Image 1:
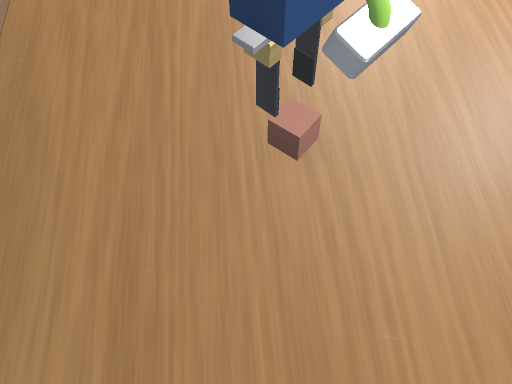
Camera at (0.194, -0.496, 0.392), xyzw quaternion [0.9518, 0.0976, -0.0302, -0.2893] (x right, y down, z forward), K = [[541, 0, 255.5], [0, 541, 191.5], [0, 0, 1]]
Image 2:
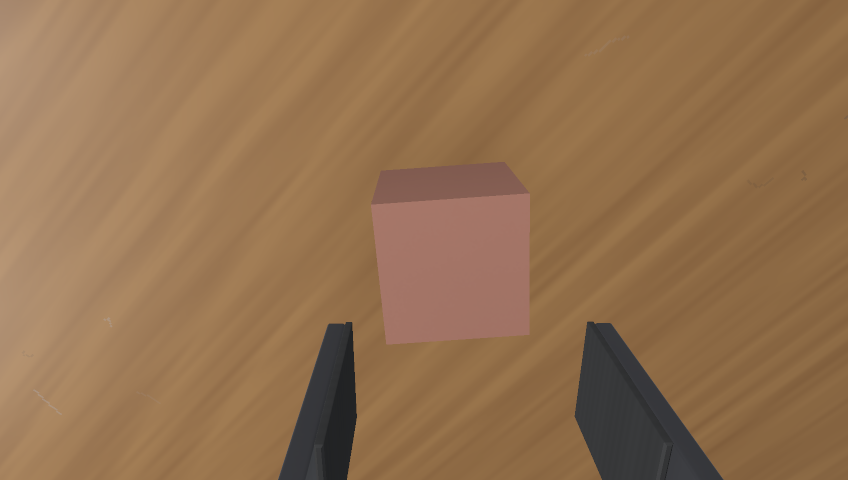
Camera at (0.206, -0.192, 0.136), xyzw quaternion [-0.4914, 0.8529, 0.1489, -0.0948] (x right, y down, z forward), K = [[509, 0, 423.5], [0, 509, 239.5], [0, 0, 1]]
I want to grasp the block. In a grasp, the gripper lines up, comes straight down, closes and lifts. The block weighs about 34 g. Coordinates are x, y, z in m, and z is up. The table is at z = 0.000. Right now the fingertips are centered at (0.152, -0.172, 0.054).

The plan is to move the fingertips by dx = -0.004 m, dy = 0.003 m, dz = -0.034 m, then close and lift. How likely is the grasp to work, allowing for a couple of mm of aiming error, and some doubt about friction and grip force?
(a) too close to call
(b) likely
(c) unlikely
b

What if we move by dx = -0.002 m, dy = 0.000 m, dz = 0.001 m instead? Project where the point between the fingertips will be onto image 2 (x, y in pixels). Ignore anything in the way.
(472, 381)

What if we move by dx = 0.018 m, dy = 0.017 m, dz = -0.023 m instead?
(356, 282)

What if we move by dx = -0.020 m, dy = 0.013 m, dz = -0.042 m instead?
(446, 352)

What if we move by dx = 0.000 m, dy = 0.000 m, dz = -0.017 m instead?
(460, 325)

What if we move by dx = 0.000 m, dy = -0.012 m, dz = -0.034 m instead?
(497, 270)

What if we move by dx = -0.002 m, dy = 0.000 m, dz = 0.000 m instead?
(473, 379)

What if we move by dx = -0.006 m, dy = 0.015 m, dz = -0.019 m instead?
(416, 370)
